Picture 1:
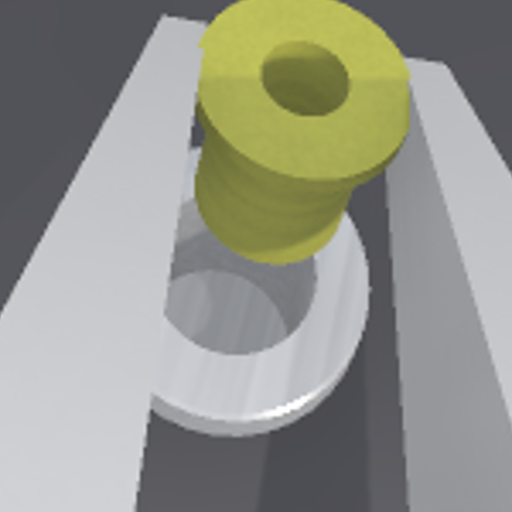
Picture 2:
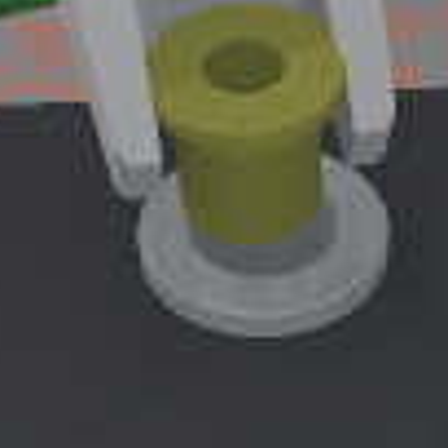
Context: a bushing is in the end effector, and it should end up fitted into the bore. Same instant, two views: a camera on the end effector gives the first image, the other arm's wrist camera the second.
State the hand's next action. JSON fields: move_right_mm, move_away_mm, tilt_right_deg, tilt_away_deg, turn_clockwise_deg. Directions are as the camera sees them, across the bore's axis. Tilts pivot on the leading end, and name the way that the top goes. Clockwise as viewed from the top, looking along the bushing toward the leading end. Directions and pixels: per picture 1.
{"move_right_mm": -1.4, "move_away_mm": -4.2, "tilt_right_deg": -1, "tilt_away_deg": -2, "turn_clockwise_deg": 0}
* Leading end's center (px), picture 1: [269, 190]
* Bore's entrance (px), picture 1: [234, 267]
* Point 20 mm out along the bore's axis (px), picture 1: [264, 154]
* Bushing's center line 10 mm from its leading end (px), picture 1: [288, 130]
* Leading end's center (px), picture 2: [250, 193]
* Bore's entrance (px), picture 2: [263, 223]
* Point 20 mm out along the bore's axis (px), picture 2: [260, 85]
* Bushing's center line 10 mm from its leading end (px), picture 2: [247, 125]
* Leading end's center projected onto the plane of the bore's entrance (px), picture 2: [252, 249]
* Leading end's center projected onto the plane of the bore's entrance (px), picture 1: [257, 234]
